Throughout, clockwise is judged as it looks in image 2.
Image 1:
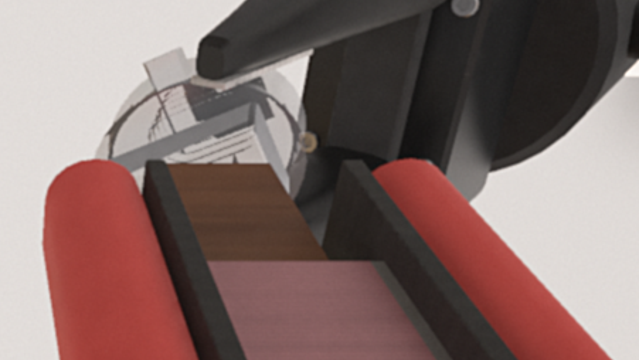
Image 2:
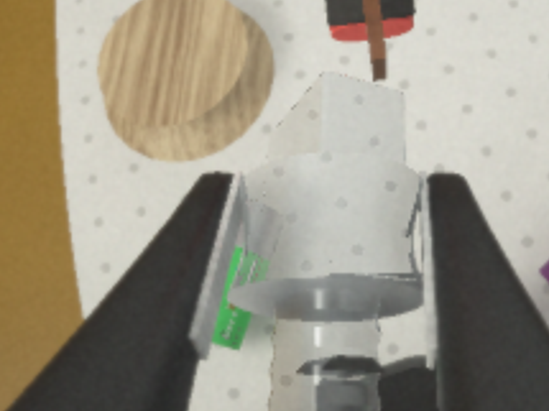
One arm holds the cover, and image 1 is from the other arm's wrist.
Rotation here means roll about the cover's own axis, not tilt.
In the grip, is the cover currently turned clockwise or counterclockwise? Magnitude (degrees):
30° clockwise
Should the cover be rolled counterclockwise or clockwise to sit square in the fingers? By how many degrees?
30° counterclockwise
